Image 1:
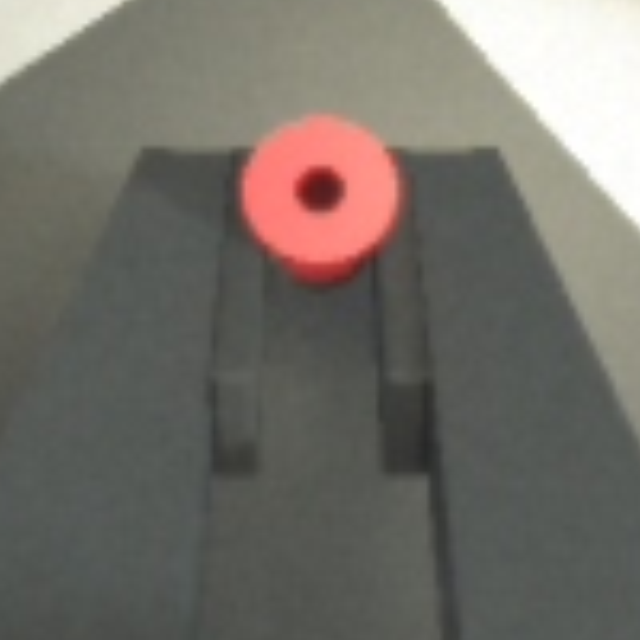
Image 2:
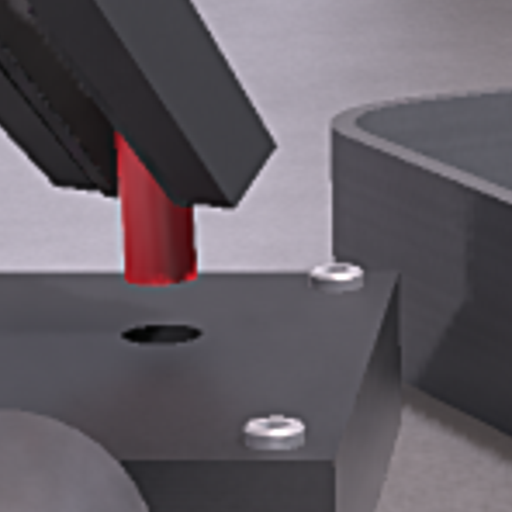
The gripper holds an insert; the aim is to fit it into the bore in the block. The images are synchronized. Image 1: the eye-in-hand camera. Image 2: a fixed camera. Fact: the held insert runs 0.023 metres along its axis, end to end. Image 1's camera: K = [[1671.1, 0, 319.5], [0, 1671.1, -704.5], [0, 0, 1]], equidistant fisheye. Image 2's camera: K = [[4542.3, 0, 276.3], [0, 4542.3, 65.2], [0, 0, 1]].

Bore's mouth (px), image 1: (317,245)
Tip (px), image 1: (320,234)
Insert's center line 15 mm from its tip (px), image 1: (320,206)
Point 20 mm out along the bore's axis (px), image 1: (330,210)
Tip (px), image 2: (161,277)
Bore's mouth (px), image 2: (162,334)
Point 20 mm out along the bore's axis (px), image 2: (155,119)
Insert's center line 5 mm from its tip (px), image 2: (158,223)
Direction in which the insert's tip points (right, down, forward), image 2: [0.06, 0.99, 0.16]
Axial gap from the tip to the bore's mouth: 5 mm
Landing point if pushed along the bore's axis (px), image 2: (163,333)
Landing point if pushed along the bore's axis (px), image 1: (316,243)
